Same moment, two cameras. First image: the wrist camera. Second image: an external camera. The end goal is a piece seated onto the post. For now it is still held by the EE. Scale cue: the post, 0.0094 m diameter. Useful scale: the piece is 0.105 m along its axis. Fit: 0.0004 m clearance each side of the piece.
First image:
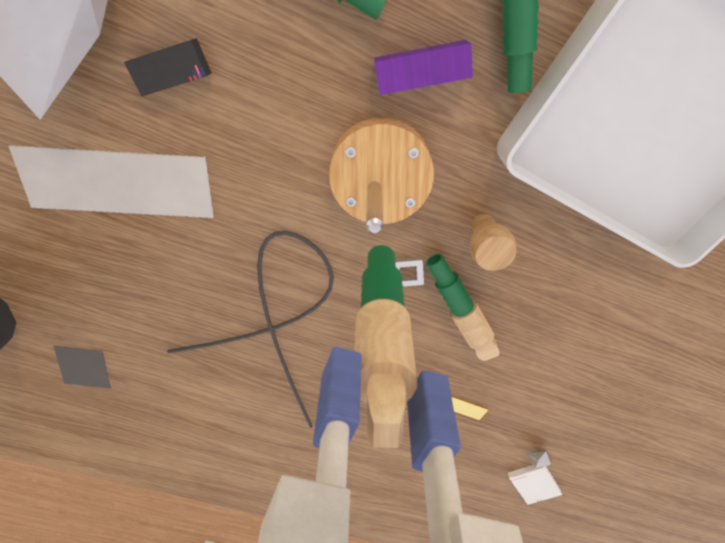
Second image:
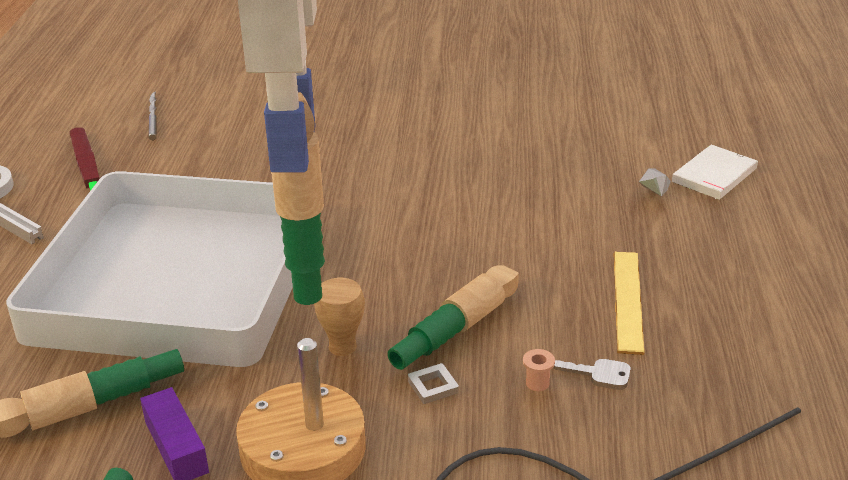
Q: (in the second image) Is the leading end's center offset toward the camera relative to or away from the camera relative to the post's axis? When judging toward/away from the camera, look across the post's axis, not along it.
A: away
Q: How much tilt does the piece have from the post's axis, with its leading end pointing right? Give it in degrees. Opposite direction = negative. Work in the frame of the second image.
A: 0
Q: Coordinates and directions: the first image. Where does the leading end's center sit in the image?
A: [381, 256]
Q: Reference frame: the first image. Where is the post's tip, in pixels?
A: [374, 227]
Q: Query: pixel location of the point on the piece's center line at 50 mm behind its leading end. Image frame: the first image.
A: [383, 320]
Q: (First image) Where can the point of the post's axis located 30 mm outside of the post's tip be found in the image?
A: [374, 256]
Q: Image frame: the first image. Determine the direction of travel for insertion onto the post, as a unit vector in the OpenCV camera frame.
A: [0.02, -0.54, 0.84]
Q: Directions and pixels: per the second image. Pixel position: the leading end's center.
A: [308, 296]
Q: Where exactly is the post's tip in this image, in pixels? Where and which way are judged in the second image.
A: [306, 342]
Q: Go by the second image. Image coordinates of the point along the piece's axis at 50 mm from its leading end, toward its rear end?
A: [299, 208]
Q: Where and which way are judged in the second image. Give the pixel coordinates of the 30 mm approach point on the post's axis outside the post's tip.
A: [301, 292]
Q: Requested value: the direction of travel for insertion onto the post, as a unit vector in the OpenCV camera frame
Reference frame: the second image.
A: [0.02, 0.82, 0.56]
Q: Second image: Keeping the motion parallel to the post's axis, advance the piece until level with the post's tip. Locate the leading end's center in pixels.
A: [311, 336]
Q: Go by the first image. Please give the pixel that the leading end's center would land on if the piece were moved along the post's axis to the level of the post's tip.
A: [380, 233]
